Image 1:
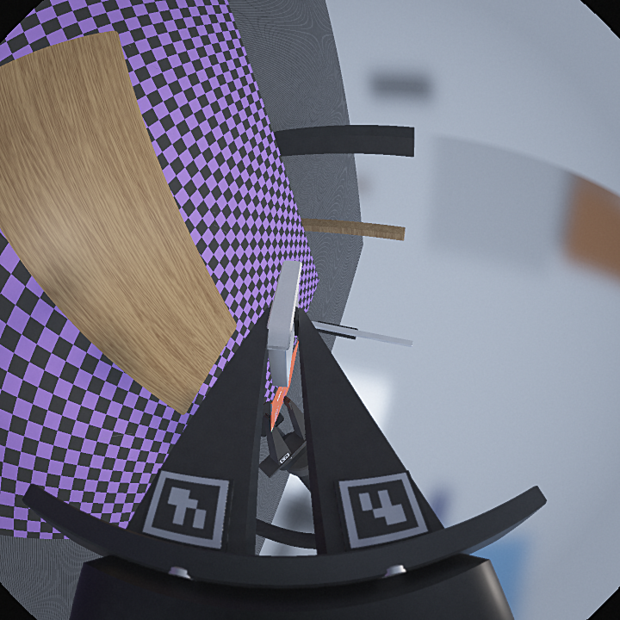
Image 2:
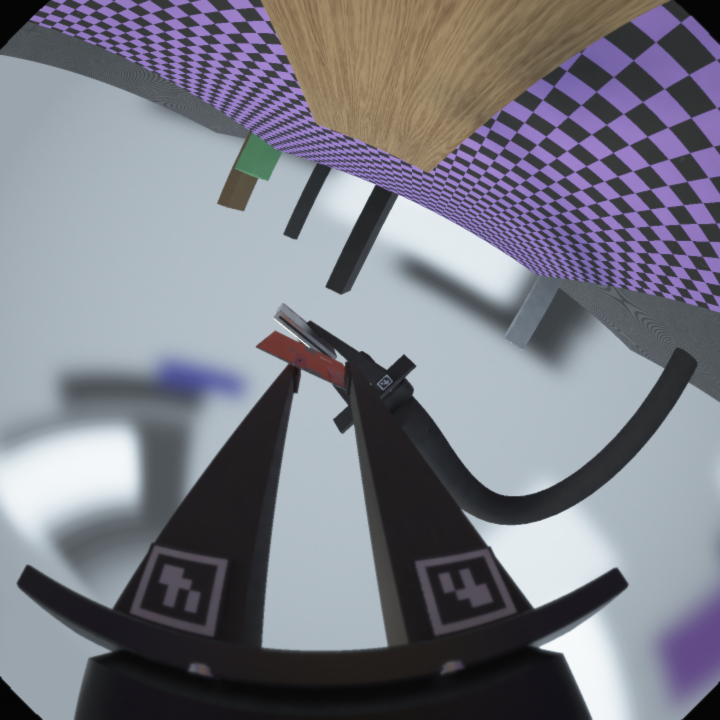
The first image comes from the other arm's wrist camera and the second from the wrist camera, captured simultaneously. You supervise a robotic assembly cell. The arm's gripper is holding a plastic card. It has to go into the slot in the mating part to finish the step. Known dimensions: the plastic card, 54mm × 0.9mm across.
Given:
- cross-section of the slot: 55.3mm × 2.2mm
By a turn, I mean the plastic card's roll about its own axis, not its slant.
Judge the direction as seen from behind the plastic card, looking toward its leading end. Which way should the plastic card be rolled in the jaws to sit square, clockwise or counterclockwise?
counterclockwise
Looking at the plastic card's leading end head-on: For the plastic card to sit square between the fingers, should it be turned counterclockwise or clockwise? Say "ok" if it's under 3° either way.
clockwise
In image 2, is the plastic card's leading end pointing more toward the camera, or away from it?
away
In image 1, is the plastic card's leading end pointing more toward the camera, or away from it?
toward
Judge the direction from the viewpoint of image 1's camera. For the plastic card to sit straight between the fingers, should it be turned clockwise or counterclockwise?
clockwise
